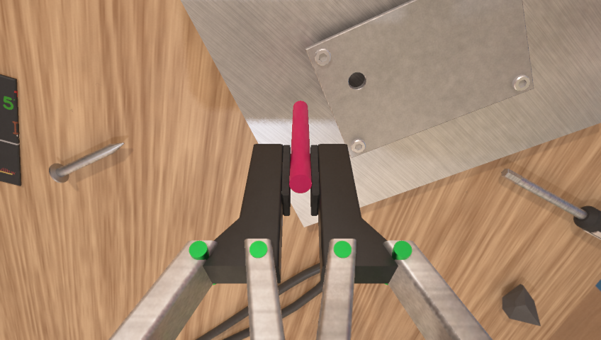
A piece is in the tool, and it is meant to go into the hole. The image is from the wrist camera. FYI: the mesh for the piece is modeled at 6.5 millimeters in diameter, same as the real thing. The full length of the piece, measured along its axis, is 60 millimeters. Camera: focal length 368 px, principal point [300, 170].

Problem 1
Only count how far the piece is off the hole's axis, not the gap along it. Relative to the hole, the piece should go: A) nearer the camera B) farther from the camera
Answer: A

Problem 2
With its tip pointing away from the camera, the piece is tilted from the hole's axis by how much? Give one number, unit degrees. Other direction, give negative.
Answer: -1

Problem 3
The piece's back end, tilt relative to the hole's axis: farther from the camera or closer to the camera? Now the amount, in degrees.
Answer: Farther, 1°

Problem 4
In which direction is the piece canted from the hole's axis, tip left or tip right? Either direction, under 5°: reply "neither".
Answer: neither

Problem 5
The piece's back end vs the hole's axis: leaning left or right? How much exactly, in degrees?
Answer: Left, 1°
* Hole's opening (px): [357, 81]
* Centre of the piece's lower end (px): [300, 107]
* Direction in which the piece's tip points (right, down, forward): [0.00, -0.51, 0.86]
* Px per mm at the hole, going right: 2.3
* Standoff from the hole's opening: 7.5 mm
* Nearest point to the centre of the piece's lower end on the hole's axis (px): [359, 85]
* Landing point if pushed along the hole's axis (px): [300, 102]
